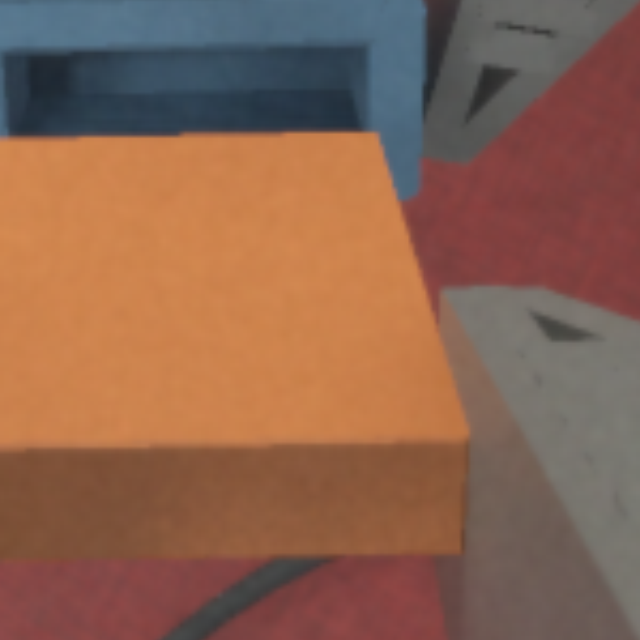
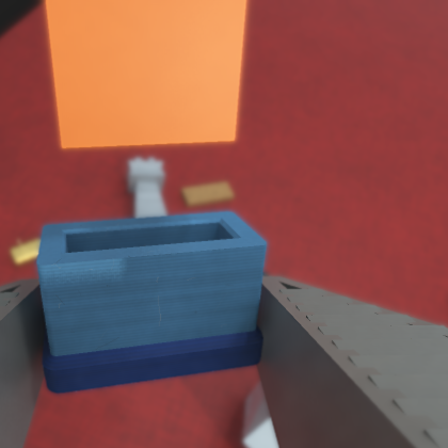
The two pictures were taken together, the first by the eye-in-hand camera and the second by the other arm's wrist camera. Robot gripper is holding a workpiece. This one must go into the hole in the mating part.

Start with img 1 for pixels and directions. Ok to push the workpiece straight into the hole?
Yes. It's lined up and straight, so push it straight in.
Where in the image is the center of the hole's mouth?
(186, 104)
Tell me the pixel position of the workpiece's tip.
(184, 176)
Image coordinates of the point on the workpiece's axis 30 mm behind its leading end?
(178, 411)
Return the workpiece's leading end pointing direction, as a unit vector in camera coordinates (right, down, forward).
[0.01, -0.36, 0.93]
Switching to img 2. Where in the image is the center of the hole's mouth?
(149, 233)
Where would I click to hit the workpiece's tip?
(147, 142)
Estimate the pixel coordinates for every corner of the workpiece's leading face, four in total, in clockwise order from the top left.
(62, 142), (221, 135), (235, 142), (61, 149)
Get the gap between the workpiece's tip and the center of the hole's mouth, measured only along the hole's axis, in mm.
14.5 mm
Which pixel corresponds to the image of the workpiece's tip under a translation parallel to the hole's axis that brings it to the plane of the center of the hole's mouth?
(149, 233)
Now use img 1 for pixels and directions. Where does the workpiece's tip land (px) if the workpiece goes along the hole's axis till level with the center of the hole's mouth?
(186, 104)
